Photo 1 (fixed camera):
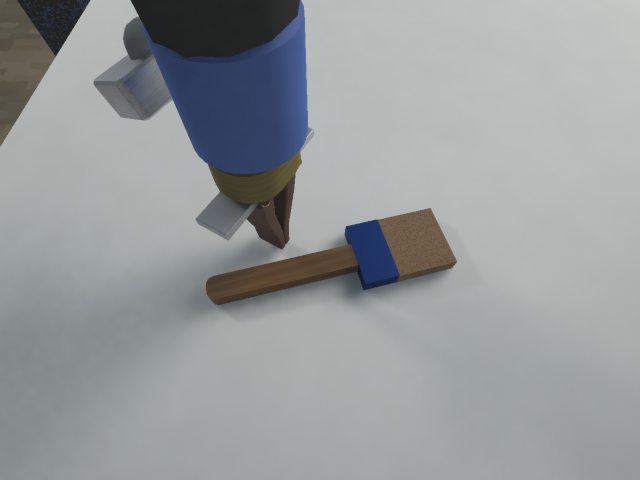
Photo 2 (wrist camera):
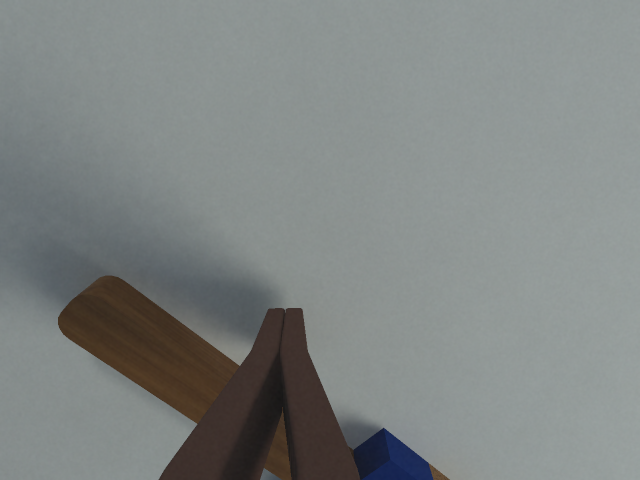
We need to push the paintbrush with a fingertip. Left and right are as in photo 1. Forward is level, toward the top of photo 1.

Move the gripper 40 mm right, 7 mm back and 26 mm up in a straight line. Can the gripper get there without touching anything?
Yes
